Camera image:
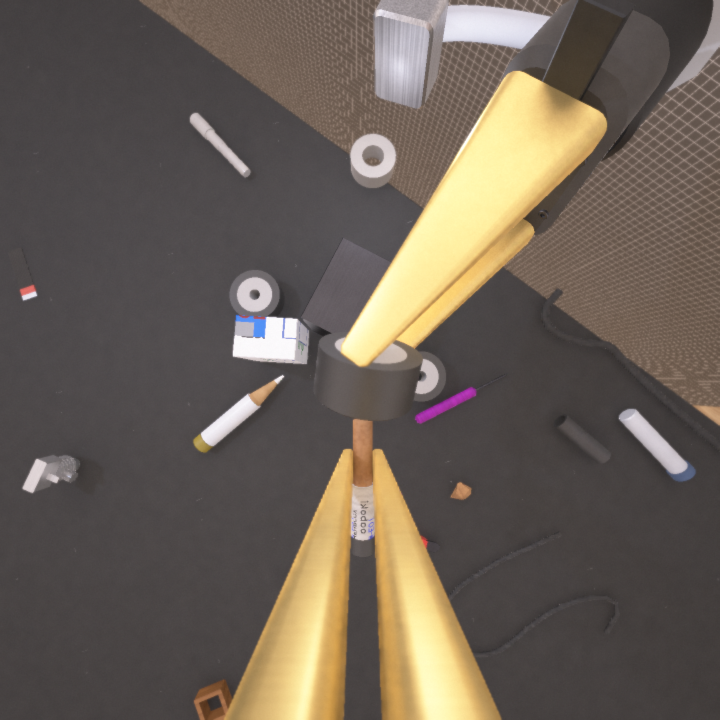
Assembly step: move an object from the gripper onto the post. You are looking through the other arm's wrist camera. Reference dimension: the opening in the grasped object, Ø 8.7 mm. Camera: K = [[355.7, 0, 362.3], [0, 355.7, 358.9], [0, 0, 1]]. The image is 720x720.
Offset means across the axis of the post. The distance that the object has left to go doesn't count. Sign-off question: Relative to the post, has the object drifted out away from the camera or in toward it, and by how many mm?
In toward the camera, 3.9 mm
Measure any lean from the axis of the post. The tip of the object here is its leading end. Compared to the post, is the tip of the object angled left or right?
Left.
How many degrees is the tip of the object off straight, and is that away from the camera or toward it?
19°, away from the camera
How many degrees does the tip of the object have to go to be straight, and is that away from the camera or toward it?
19°, toward the camera
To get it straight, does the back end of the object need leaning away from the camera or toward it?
Away from the camera
